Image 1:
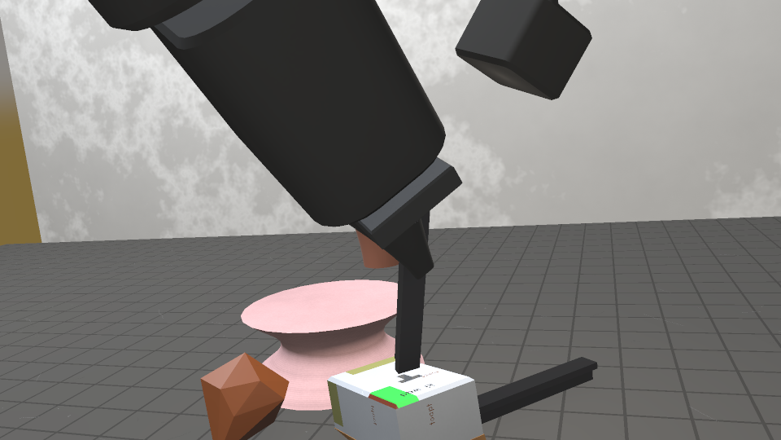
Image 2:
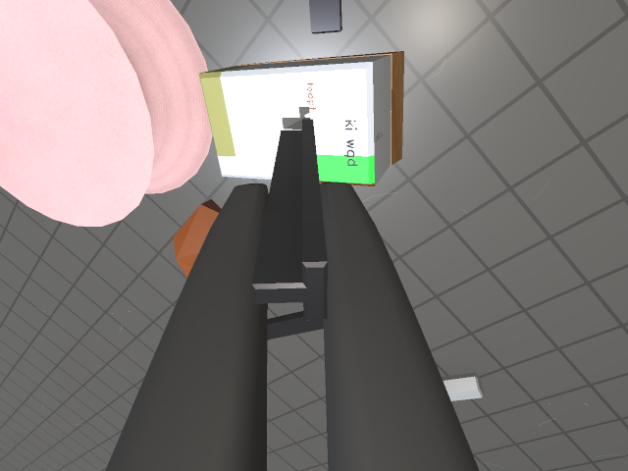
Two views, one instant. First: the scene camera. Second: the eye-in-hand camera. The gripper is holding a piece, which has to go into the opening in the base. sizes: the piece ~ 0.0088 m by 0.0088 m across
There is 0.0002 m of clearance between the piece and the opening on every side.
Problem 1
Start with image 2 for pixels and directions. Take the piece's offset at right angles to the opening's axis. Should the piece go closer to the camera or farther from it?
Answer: Farther

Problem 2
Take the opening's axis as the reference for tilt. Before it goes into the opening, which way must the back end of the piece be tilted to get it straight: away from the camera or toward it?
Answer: The back end must be tilted 22° away from the camera.

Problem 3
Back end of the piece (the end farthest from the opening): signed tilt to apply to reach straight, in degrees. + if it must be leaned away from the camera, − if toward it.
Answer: 22°

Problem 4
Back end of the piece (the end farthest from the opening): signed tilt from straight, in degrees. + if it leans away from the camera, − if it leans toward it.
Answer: -22°

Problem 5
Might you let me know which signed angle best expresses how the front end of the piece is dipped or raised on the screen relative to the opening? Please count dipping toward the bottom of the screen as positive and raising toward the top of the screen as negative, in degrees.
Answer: -12°

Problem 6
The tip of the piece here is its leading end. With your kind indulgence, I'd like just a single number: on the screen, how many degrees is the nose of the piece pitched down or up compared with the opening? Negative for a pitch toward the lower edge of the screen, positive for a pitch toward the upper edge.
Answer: +12°

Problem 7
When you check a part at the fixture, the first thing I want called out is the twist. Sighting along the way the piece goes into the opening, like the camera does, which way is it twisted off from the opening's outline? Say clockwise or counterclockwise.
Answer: clockwise

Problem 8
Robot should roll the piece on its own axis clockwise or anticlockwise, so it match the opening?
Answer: anticlockwise

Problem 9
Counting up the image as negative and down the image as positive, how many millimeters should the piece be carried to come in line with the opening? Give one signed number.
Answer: -2.9 mm

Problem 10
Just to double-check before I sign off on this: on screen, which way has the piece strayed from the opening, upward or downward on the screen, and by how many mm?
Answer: Downward, 2.9 mm

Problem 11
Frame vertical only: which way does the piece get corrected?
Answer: Toward the top
